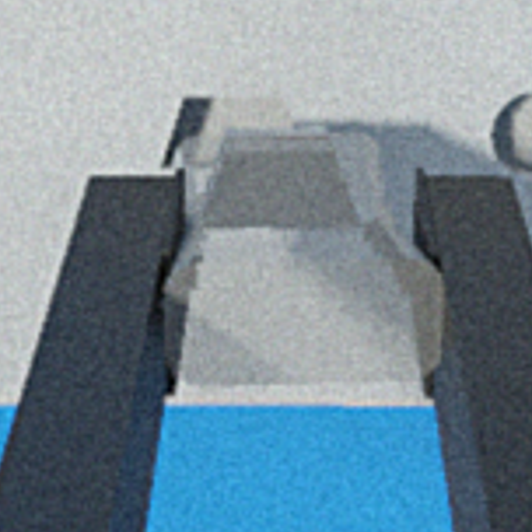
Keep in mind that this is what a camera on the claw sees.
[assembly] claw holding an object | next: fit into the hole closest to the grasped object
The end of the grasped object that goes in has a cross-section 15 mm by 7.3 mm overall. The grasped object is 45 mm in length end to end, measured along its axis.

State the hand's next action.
Swing the object's back end 4 degrees left and 2 degrees to the far side, pivoting on its leading end. Move the object 5 mm left and 1 mm to the far side. Then push it straight in.
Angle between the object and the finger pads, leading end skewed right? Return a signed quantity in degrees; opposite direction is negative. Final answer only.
-4
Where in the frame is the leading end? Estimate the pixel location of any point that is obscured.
[275, 161]
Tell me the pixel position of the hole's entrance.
[233, 134]
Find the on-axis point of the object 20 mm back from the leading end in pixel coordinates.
[285, 219]
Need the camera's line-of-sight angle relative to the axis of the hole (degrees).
16
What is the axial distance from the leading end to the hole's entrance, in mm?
10
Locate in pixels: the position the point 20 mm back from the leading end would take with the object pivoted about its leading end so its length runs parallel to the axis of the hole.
[270, 227]
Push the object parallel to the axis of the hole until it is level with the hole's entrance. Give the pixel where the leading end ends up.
[276, 133]
